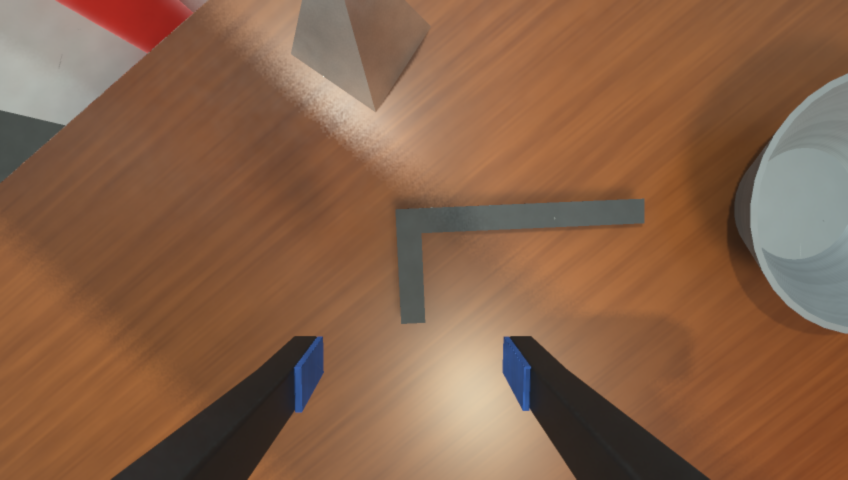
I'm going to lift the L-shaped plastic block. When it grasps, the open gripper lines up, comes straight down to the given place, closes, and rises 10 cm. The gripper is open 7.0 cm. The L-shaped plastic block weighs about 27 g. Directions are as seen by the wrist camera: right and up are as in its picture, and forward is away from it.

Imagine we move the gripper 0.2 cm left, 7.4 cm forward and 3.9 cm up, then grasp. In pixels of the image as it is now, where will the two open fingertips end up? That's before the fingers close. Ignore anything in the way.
[354, 249] and [471, 250]

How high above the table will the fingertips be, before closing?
0.6 cm

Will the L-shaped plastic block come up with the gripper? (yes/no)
yes

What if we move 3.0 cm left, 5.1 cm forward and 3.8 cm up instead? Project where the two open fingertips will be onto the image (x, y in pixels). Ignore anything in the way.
[294, 253] and [425, 253]

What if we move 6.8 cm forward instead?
[356, 316] and [476, 316]

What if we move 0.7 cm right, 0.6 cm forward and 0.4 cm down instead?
[345, 358] and [516, 358]

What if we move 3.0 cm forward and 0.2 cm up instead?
[341, 329] and [488, 329]
